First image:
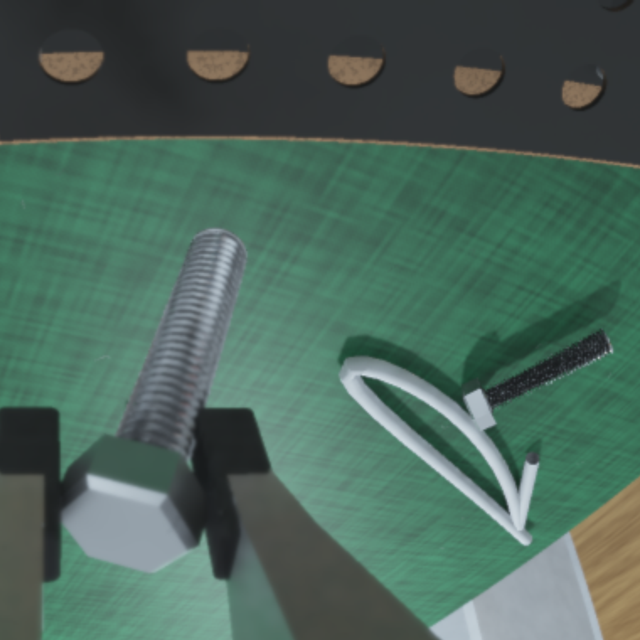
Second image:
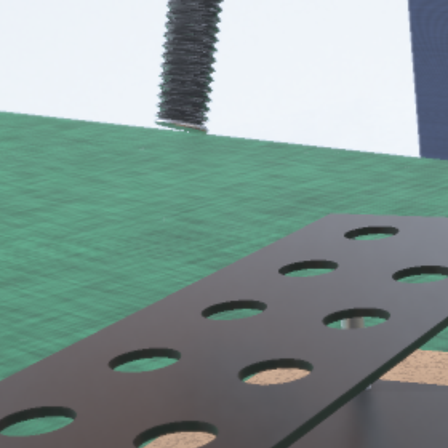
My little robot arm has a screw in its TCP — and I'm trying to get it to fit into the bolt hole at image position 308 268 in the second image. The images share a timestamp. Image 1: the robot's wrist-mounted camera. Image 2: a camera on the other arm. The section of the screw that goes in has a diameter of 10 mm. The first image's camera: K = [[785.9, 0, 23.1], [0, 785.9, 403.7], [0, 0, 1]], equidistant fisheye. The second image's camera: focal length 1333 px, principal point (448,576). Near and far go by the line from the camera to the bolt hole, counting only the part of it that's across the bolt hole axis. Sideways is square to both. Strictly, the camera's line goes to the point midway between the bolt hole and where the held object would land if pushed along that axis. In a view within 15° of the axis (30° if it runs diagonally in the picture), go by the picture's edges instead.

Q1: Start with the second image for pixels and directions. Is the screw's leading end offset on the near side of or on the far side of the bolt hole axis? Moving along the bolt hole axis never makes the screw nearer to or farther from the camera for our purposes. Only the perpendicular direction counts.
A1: Far side
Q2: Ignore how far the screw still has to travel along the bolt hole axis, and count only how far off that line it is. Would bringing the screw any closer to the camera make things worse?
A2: No
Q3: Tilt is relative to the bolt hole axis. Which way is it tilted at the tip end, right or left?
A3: left
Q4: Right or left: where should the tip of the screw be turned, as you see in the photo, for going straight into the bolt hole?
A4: right
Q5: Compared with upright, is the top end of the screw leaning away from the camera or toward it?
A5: away
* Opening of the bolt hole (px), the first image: (219,56)
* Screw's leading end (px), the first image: (218,251)
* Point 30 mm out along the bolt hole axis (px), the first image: (255,151)
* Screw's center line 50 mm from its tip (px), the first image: (140,480)
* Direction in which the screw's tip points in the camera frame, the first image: [0.36, -0.69, 0.63]
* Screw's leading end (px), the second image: (181,128)
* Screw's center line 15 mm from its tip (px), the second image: (190,40)
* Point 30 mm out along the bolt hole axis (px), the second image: (287,91)
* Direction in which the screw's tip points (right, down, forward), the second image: [-0.16, 0.96, 0.21]
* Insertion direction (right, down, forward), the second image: [0.07, 0.88, 0.47]
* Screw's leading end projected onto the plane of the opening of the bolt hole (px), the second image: (201,259)
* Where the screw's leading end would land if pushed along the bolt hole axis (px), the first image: (198,169)
